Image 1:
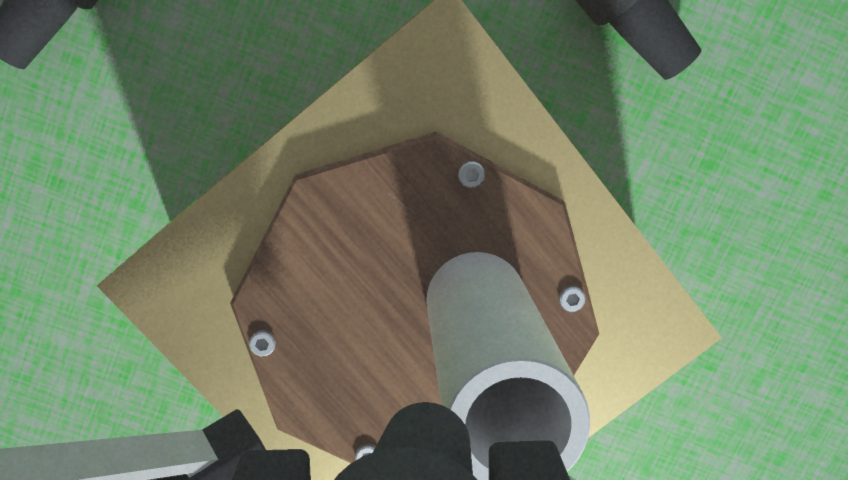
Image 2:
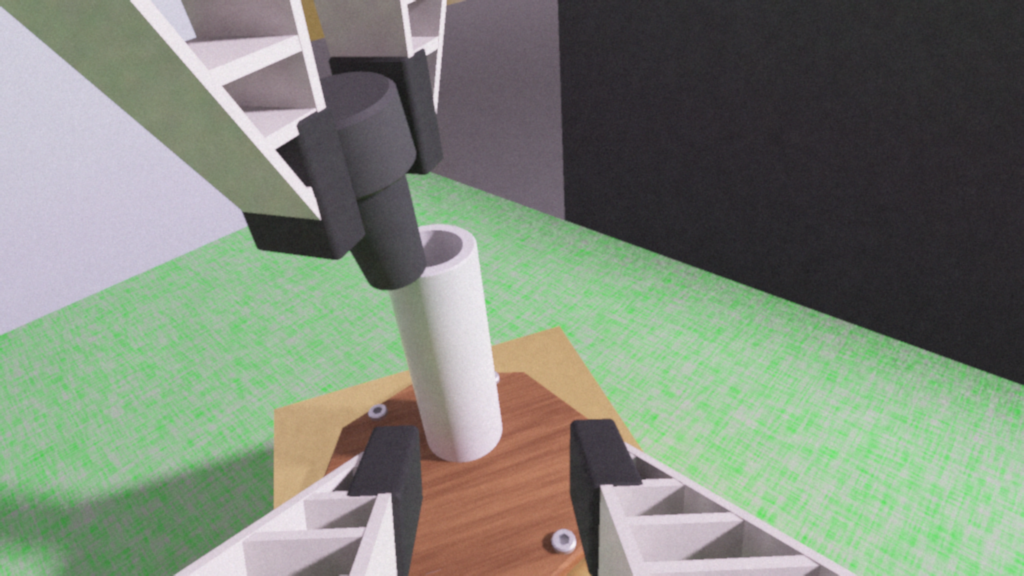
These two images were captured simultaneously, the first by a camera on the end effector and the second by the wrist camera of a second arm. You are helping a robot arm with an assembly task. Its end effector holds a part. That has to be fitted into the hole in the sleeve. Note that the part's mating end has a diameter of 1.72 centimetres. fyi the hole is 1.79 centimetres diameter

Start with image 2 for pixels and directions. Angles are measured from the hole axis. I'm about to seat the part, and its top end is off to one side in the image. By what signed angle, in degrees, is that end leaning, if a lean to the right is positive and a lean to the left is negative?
-6°
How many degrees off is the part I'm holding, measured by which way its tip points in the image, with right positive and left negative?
6°
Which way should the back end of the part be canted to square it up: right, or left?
It should be canted right.
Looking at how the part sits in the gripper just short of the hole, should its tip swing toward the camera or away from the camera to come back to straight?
Its tip should swing 5° toward the camera.
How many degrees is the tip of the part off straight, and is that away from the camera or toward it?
5°, away from the camera
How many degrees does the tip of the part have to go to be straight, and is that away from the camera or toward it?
5°, toward the camera
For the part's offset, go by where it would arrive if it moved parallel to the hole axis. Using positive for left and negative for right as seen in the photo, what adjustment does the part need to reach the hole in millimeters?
-8.3 mm
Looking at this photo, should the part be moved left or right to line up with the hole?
It should be moved right.
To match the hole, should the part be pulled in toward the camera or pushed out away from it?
Pushed out
